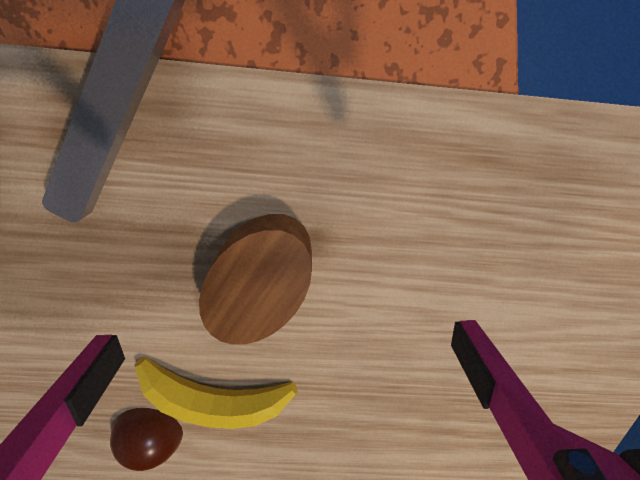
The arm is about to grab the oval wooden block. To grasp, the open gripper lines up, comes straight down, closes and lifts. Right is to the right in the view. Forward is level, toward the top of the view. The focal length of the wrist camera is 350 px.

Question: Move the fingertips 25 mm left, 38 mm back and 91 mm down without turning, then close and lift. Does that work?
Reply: Yes.

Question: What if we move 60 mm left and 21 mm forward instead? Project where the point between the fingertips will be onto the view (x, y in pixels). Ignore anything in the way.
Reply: (82, 287)

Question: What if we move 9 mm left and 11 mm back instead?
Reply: (262, 366)

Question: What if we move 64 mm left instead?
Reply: (90, 343)

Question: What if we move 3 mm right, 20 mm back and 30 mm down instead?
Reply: (300, 326)

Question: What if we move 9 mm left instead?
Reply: (261, 340)

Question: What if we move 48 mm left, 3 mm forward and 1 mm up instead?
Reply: (134, 337)

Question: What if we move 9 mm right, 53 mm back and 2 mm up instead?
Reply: (316, 448)
